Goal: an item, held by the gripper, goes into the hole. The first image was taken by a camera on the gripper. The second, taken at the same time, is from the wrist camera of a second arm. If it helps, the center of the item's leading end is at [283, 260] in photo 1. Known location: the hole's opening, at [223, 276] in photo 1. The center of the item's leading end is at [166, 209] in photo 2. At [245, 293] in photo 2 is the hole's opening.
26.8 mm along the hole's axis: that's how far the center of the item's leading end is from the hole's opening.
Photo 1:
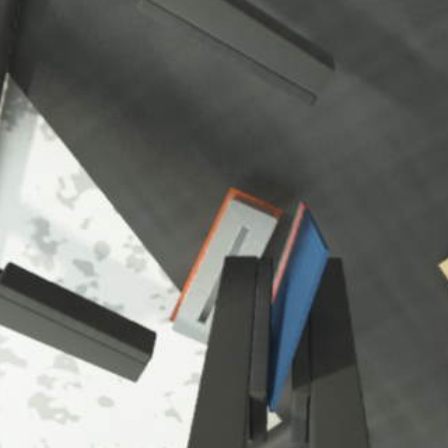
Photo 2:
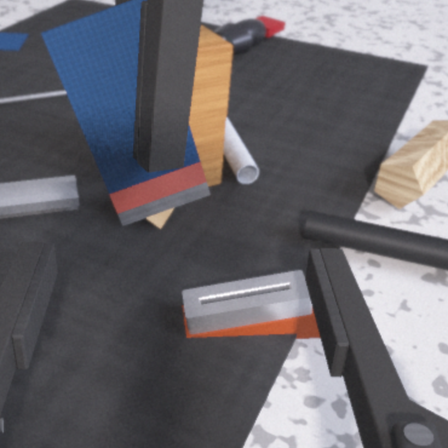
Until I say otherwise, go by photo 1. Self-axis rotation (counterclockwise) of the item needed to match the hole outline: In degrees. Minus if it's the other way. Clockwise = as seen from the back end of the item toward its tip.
-6
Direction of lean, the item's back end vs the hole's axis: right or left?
right
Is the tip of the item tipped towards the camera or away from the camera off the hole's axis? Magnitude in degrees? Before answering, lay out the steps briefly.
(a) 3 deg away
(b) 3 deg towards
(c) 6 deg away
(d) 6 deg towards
If it were straight, the item would be seen about 17° from end-on
It's seen about 11° from end-on
Its back end leans 17 - 11 = 6° towards the camera, so its tip points away from the camera
Final answer: c
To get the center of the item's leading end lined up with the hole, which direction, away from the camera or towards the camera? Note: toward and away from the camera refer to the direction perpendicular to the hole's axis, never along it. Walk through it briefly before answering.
Photo 1: tip at [283, 260], hole at [223, 276]
Photo 2: tip at [166, 209], hole at [245, 293]
Let g be the gap along the axis, d the offset away from photo 1's camera, and s the offset to the right in photo 1
s ≈ 11.7 mm
In photo 1 it looks -5.3 mm out along the axis: 0.32 g + 0.94 d - 0.08 s = -5.3
In photo 2 it looks 23.2 mm out along the axis: 0.73 g + 0.27 d + 0.63 s = 23.2
Solving: g = 26.8 mm, d = -13.8 mm
Final answer: away
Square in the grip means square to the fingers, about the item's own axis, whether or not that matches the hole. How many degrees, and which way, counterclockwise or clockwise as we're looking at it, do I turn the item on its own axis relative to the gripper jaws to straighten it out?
17 degrees counterclockwise
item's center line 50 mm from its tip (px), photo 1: [298, 330]
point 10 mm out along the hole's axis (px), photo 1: [219, 291]
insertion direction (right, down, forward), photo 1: [0.02, -0.29, 0.96]
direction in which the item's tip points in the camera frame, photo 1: [-0.02, -0.18, 0.98]
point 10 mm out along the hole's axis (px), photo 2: [241, 265]
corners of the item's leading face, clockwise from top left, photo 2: [122, 223], [209, 192], [210, 194], [122, 226]
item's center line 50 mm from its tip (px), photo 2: [97, 19]
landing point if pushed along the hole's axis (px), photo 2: [181, 286]
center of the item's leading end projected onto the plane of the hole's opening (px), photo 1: [284, 222]
